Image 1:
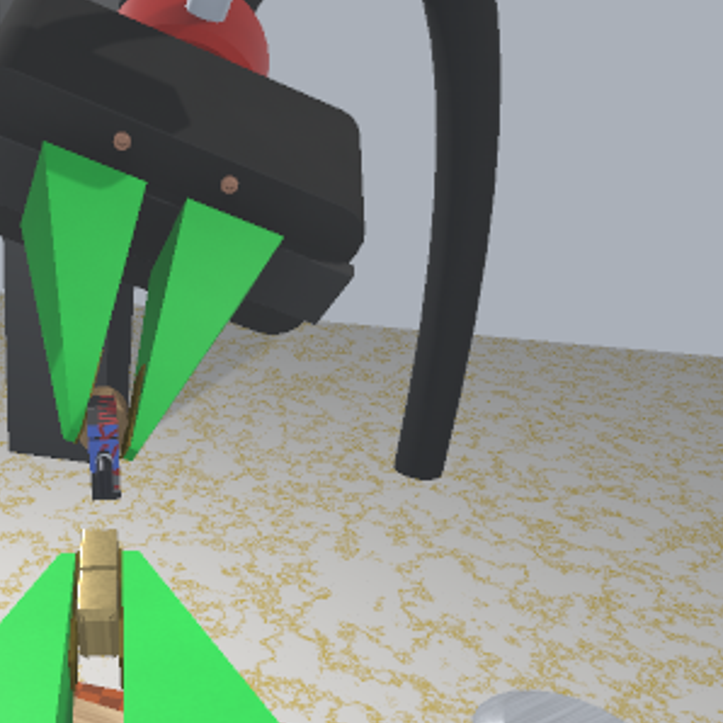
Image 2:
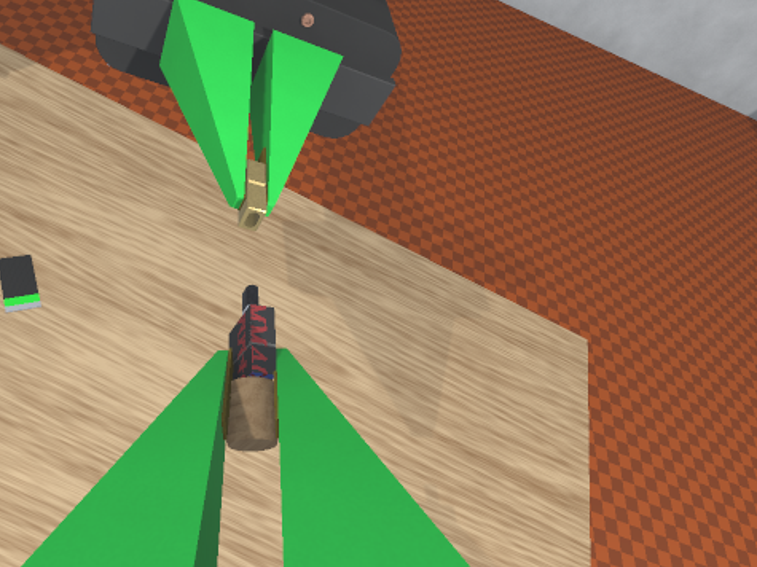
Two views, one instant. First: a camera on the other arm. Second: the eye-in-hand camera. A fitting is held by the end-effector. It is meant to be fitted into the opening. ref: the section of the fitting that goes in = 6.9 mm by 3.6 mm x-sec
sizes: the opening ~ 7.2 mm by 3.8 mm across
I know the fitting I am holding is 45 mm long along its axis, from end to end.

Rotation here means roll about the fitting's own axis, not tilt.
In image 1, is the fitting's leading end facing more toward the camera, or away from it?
Toward

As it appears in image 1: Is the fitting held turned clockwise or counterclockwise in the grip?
Counterclockwise
